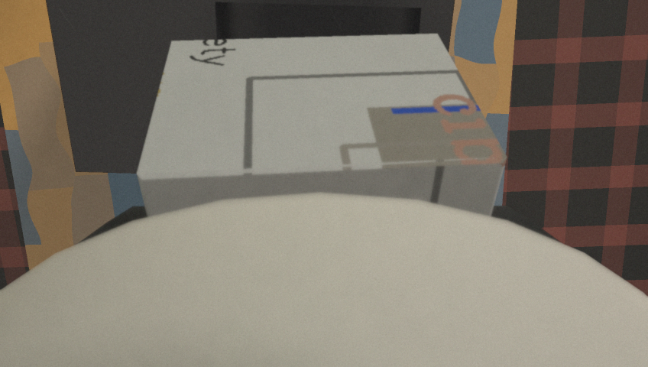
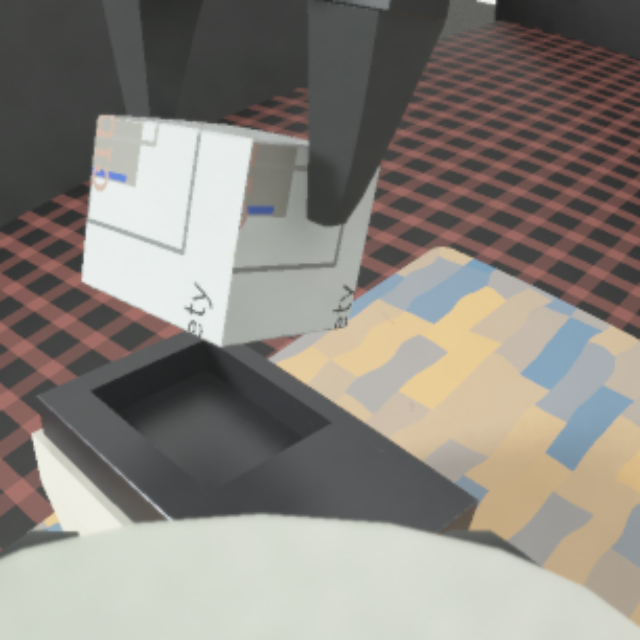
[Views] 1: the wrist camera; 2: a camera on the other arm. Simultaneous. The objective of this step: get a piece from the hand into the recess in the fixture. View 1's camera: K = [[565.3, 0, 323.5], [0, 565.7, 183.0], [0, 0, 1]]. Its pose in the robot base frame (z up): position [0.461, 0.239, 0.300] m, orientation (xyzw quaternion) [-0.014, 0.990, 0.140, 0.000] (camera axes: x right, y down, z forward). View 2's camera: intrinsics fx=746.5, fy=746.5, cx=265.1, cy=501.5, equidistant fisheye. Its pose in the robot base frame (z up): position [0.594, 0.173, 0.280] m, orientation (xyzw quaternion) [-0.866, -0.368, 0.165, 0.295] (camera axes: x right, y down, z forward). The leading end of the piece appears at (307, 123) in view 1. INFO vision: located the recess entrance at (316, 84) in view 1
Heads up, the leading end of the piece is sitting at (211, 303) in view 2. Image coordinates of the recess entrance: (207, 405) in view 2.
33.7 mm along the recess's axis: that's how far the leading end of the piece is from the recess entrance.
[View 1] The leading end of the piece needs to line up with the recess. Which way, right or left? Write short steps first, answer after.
Leading end at (307, 123), recess at (316, 84)
Gap along the axis ≈ 33.7 mm
Pushed straight in, it lands at (311, 84)
Its miss has a component of 5.0 px left
Scale that way ≈ 3.5 px/mm
Offset = 5.0 / 3.5 = 1.4 mm
Answer: Right

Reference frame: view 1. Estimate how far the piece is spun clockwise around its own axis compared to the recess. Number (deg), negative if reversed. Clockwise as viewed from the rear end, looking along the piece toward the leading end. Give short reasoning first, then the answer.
Across its leading end, its midline runs from (189, 128) to (421, 118)
Matched to the recess, that would run from (189, 125) to (420, 121)
So it's rolled about 1° counterclockwise
Answer: -1

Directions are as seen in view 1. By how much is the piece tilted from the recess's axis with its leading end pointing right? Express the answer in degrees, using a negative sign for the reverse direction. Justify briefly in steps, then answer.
Leading end at (307, 123)
20 mm back along its center line: (314, 177)
If it were straight, that would be at (303, 156)
The difference has a component of 12.1 px right
At about 4.95 px/mm, that's 12.1 / 4.95 = 2.4 mm
Its rear end leans asin(2.4 / 20) = 7° that way, so its leading end points left
Answer: -7

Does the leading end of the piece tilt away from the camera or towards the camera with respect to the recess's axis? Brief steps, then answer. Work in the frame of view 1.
If it were straight, the piece would be seen about 19° from end-on
It's seen about 34° from end-on
Its rear end leans 34 - 19 = 15° away from the camera, so its leading end points towards the camera
Answer: Towards

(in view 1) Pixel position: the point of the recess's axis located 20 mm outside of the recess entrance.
(314, 105)

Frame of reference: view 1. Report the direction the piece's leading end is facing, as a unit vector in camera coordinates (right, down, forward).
[-0.09, -0.64, 0.77]

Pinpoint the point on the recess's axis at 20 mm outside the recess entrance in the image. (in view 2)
(207, 346)

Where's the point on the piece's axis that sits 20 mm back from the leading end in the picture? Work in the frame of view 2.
(222, 227)

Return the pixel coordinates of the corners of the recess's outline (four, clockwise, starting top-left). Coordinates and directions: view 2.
(89, 390), (206, 338), (332, 422), (209, 492)

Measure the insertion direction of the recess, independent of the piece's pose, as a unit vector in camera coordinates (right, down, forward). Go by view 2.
[-0.05, 0.71, 0.70]

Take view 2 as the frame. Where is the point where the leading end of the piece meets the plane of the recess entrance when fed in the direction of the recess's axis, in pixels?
(210, 407)

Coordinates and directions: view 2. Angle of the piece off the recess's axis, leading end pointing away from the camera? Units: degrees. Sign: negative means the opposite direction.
-14
